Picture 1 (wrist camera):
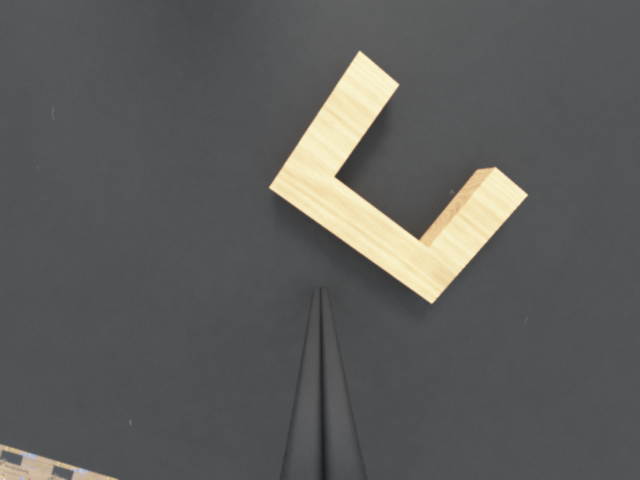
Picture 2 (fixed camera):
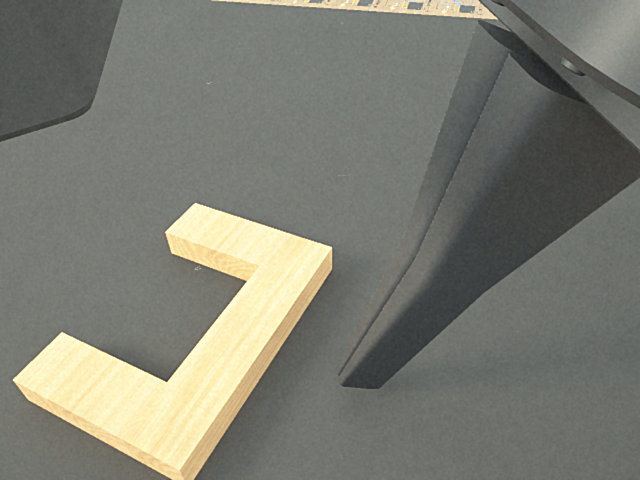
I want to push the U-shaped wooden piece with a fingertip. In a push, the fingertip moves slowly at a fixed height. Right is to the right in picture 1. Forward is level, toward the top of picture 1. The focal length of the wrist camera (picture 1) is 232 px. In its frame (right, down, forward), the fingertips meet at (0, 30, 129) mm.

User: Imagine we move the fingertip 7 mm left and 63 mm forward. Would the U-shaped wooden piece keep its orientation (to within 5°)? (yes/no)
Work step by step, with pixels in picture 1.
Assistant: The push goes from (320, 294) to (307, 178).
In picture 1, it goes mostly up.
The center of mass is at (386, 202).
The push's line passes left of the center of mass.
Pushing up, left of the center of mass, turns it clockwise.
Answer: no

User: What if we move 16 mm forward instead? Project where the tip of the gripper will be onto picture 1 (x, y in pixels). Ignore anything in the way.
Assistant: (320, 267)
